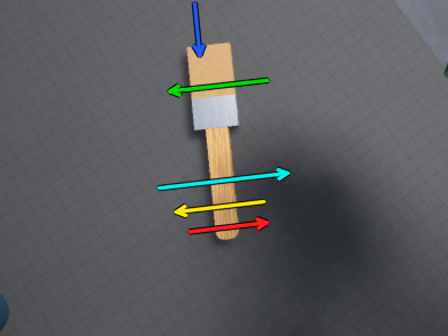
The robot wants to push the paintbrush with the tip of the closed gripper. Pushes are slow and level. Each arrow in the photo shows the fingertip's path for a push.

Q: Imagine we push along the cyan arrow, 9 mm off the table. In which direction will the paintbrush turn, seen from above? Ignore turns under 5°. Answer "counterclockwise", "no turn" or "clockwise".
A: counterclockwise
